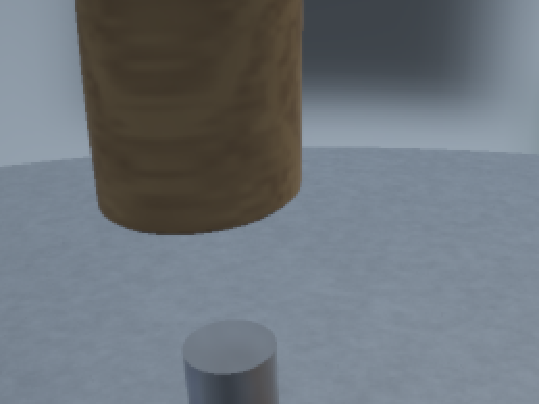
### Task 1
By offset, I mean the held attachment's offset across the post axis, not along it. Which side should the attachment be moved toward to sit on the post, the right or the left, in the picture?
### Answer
right
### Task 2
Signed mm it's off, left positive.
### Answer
1.0 mm
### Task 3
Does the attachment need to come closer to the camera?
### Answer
Yes.
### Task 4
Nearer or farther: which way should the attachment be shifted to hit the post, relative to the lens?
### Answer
Nearer
